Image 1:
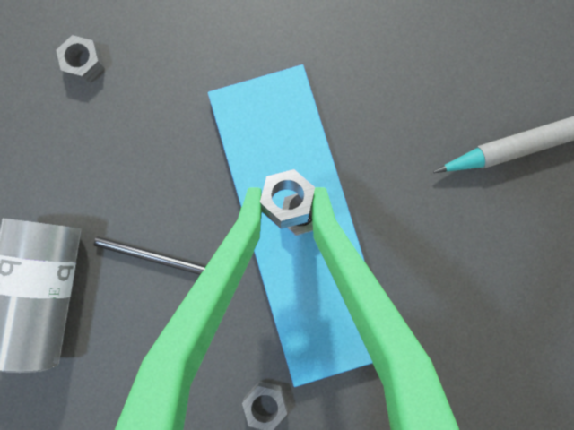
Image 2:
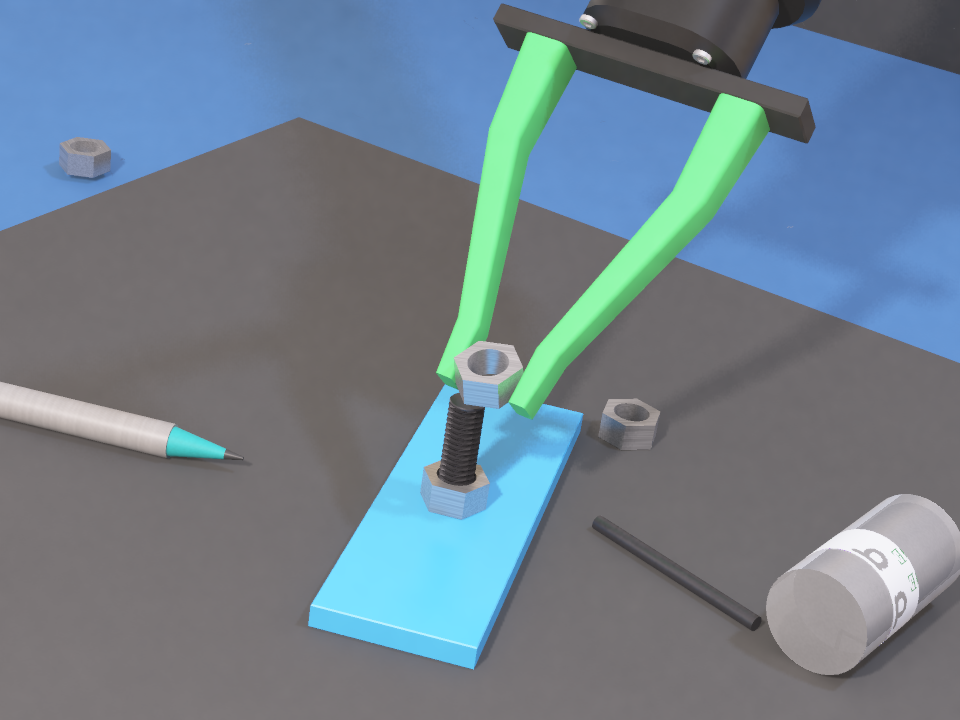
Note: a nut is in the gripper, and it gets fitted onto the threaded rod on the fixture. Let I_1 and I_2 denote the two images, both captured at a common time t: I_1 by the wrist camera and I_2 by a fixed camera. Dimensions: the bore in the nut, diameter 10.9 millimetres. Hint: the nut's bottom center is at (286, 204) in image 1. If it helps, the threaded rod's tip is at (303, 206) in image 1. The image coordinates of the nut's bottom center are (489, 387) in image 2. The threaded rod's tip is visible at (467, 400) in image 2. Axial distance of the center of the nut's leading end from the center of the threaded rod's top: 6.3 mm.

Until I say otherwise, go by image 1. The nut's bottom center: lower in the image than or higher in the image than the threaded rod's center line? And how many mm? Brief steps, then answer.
Bottom at (286, 204), threaded rod at (303, 206)
Gap along the axis ≈ 6.3 mm
Pushed straight on, it lands at (286, 206)
Its miss has a component of 0.3 px toward the top of the picture
Scale that way ≈ 2.82 px/mm
Offset = 0.3 / 2.82 = 0.1 mm
Final answer: Higher, 0.1 mm
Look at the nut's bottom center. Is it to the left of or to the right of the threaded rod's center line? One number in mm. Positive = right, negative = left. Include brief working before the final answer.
Bottom at (286, 204), threaded rod at (303, 206)
Gap along the axis ≈ 6.3 mm
Pushed straight on, it lands at (286, 206)
Its miss has a component of 16.4 px left
Scale that way ≈ 2.84 px/mm
Offset = 16.4 / 2.84 = 5.8 mm
Final answer: -5.8
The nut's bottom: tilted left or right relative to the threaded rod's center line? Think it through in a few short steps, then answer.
Bottom at (286, 204)
10 mm back along its center line: (287, 192)
If it were straight, that would be at (286, 201)
The difference has a component of 1.0 px right
At about 3.13 px/mm, that's 1.0 / 3.13 = 0.3 mm
Its rear end leans asin(0.3 / 10) = 2° that way, so its bottom points left
Final answer: Left
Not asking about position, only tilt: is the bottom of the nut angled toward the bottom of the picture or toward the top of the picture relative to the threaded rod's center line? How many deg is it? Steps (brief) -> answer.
Bottom at (286, 204)
10 mm back along its center line: (287, 192)
If it were straight, that would be at (286, 201)
The difference has a component of 8.4 px toward the top of the picture
At about 3.1 px/mm, that's 8.4 / 3.1 = 2.7 mm
Its rear end leans asin(2.7 / 10) = 16° that way, so its bottom points toward the bottom of the picture
Final answer: Down, 16 degrees
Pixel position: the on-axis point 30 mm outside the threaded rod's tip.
(306, 195)
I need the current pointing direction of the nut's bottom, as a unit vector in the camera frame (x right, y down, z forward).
[-0.03, 0.36, 0.93]
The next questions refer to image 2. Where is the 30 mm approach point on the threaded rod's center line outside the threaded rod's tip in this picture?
(482, 298)
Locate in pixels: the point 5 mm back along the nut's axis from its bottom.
(488, 372)
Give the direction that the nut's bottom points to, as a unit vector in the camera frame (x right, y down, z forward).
[0.04, 0.77, 0.64]
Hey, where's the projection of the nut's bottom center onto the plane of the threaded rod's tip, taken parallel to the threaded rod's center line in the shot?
(486, 408)
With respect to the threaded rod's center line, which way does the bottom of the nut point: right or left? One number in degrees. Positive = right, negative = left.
9
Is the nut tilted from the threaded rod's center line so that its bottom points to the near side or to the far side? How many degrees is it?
Far side, 13 degrees
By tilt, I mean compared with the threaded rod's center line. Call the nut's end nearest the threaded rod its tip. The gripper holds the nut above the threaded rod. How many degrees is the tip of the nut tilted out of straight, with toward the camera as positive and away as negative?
-13°
